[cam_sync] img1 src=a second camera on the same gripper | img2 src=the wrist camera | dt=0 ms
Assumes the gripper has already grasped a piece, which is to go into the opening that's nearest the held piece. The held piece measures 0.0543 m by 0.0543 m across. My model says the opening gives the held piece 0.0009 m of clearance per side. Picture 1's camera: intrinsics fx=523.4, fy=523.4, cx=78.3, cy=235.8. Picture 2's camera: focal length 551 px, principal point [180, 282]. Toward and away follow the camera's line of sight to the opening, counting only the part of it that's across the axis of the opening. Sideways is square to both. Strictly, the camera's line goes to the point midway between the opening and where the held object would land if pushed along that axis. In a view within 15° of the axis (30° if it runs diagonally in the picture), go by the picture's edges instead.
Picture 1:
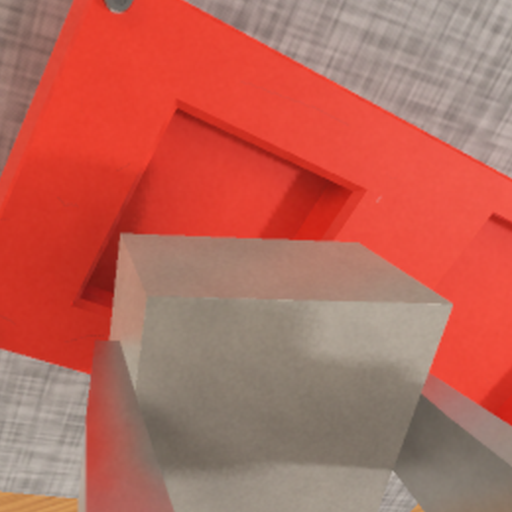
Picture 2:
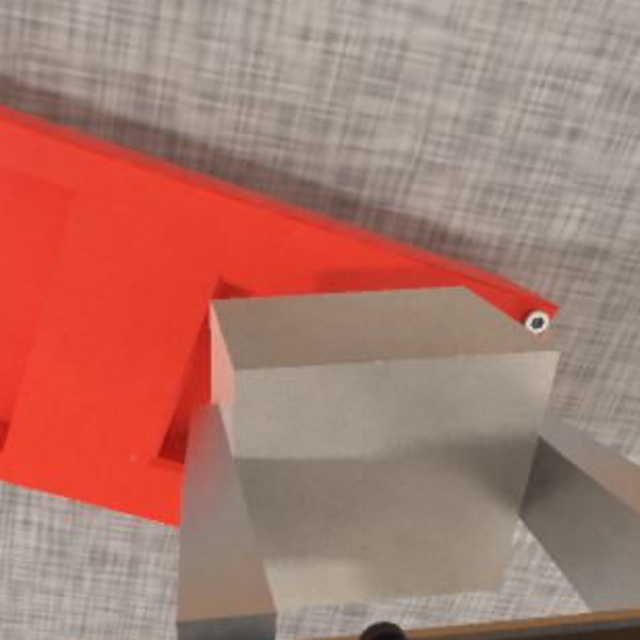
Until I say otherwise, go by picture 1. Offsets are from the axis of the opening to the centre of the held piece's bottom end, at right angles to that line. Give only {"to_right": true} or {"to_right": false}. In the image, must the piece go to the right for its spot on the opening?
{"to_right": true}
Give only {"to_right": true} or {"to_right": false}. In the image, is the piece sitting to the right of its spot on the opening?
{"to_right": false}
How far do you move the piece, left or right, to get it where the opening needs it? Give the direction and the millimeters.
13 mm right
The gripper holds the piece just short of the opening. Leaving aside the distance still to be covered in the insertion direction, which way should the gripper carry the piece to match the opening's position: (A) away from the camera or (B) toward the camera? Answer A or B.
B
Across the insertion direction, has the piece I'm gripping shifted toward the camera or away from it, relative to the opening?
It has shifted away from the camera.
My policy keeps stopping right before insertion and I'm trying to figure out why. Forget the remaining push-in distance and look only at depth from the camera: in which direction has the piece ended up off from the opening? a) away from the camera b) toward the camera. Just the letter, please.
a
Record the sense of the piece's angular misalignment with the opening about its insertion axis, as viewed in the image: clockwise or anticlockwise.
anticlockwise
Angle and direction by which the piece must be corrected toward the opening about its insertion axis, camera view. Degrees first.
20° clockwise
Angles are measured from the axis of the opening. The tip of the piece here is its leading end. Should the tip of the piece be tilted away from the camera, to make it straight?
No
